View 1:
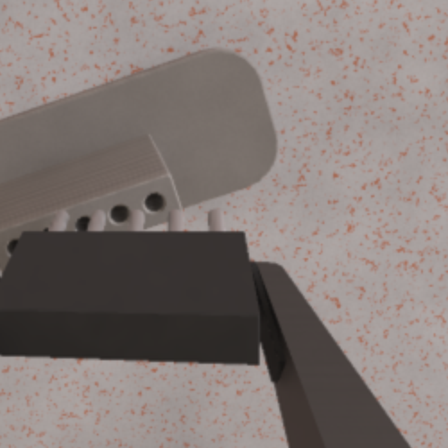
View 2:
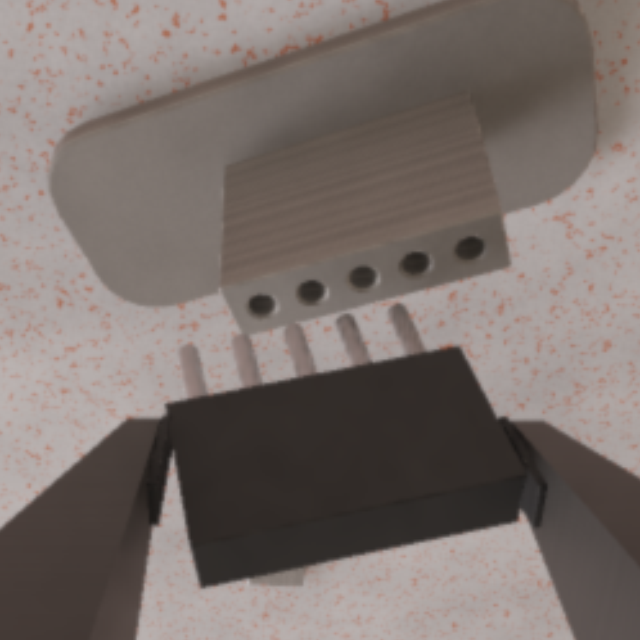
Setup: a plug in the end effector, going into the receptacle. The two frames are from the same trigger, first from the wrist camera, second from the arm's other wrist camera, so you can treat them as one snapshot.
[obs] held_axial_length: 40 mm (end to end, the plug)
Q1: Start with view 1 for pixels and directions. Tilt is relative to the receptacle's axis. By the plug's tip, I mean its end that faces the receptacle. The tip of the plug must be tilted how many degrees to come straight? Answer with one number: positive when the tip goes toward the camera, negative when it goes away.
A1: -2°
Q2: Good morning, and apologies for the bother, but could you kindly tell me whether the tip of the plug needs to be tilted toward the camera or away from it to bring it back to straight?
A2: Away
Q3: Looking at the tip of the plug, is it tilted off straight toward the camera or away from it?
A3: Toward
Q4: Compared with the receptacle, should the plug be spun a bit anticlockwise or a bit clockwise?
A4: anticlockwise
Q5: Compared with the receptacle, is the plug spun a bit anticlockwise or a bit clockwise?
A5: clockwise
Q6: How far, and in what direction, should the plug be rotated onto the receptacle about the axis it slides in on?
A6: 14 degrees counterclockwise
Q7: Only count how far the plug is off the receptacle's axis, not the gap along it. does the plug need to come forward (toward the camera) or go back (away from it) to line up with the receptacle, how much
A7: back, 2.7 mm
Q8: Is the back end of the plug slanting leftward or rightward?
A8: It slants leftward.
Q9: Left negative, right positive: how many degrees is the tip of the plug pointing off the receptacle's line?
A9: 11°
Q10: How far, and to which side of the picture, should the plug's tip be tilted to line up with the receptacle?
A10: 11° to the left
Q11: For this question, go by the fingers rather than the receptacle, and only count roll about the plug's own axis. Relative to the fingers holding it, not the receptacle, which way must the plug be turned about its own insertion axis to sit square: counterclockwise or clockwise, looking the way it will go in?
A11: Clockwise
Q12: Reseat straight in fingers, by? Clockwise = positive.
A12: +6°
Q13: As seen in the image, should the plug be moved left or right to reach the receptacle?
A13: Left
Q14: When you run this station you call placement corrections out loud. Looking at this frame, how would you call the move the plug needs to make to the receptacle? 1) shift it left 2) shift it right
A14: 1
